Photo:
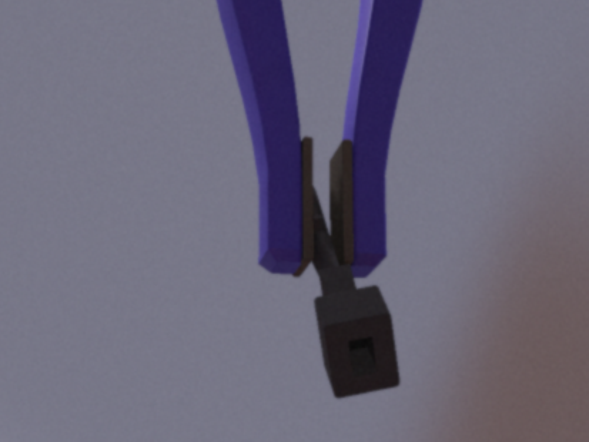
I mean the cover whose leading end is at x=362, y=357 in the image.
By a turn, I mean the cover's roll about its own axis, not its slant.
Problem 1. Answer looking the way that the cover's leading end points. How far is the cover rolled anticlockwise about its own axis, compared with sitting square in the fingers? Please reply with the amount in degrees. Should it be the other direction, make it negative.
-16

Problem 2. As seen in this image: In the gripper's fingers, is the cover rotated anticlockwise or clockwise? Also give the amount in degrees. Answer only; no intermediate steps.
anticlockwise, 16°
